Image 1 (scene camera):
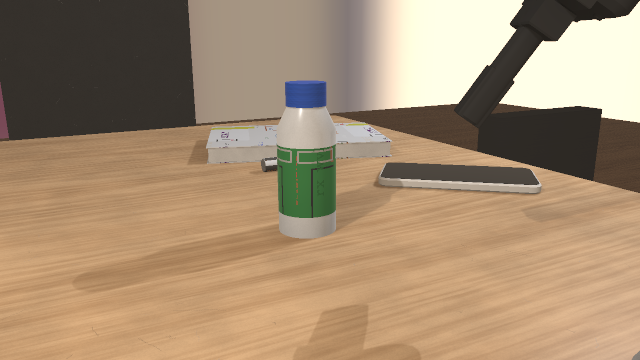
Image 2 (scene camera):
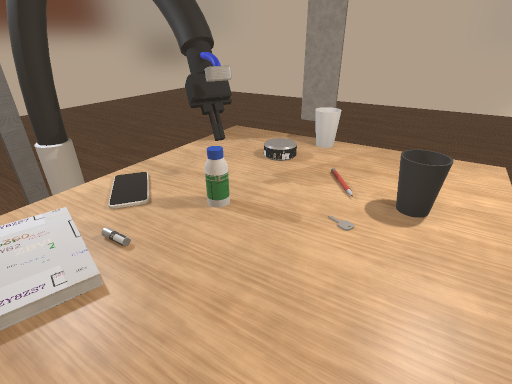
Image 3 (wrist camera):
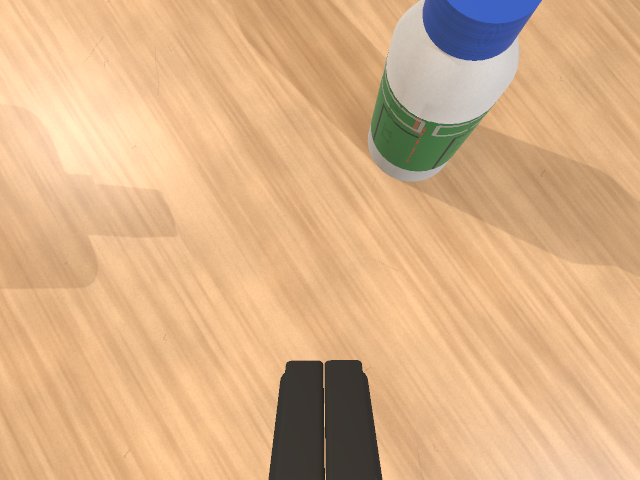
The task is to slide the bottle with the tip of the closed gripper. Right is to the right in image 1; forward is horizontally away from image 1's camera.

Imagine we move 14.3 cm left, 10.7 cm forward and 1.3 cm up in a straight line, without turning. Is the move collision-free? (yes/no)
no
